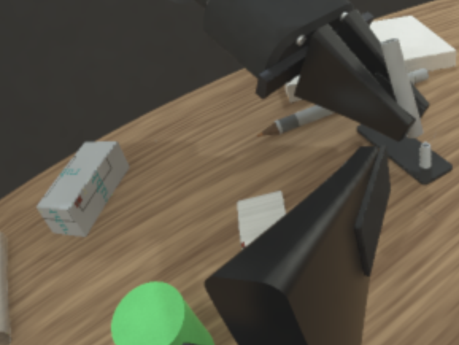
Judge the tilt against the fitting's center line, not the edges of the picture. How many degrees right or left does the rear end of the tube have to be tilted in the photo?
14° right.
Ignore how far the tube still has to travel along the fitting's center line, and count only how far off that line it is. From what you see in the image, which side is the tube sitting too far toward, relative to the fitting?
The left
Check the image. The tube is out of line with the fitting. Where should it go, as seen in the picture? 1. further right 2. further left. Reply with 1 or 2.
1
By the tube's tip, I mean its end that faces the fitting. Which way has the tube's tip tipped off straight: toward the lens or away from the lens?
Toward the lens, by 10°.
